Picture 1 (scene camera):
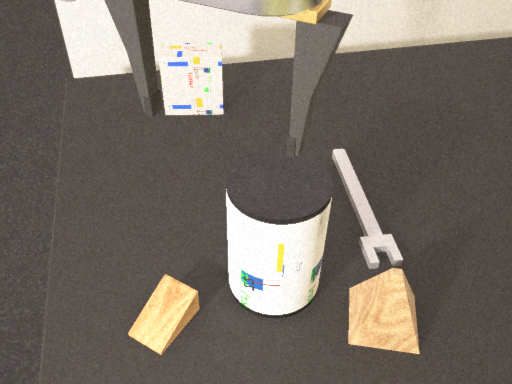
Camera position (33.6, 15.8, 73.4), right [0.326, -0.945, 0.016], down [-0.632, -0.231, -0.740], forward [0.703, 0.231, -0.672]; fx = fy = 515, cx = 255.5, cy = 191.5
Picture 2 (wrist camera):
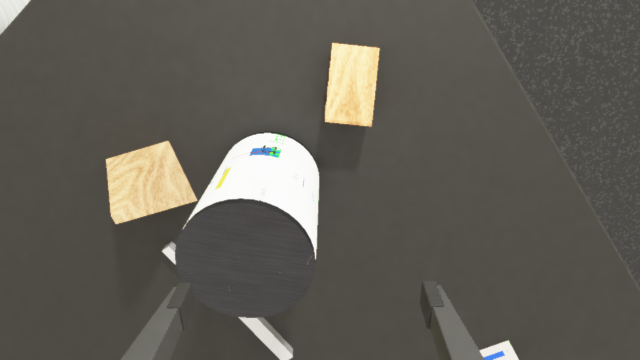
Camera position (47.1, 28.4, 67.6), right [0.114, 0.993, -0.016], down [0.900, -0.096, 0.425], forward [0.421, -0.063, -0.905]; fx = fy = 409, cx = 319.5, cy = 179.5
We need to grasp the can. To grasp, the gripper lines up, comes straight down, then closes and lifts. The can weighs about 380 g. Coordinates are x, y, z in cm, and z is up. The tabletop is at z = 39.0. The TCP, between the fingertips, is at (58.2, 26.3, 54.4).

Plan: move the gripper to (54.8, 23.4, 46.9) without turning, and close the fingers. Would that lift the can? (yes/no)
no

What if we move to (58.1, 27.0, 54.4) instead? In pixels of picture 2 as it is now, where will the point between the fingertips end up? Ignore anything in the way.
(323, 289)

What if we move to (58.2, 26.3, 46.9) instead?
(312, 205)

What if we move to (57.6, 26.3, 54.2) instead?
(304, 278)
